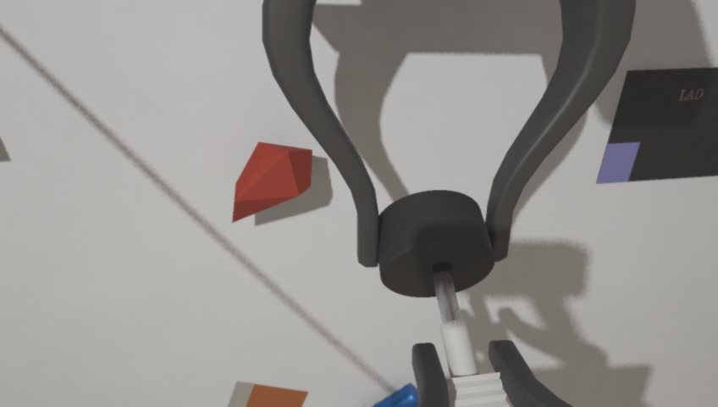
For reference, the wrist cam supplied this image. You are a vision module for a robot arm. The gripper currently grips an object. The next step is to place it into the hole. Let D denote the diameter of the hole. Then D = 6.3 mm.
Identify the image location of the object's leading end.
(441, 274)

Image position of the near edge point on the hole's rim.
(441, 262)

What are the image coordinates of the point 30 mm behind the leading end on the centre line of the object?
(464, 375)

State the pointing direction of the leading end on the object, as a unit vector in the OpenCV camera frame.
[-0.12, -0.85, 0.51]

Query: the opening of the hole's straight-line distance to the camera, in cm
14.3 cm

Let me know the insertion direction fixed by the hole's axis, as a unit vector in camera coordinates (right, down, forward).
[-0.07, -0.79, 0.61]

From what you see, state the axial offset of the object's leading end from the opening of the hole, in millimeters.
1.6 mm

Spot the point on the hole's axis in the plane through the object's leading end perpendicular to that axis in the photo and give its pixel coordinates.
(443, 271)

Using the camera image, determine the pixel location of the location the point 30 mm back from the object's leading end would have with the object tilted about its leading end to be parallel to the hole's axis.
(462, 373)

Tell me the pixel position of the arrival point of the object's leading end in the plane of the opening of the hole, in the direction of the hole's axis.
(440, 269)

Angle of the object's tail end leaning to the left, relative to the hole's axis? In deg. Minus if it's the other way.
-1.1

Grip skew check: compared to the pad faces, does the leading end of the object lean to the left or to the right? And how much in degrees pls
Left, 5.0°

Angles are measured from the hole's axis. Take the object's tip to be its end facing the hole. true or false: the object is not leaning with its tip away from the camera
true

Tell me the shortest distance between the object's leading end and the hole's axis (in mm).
1.6 mm
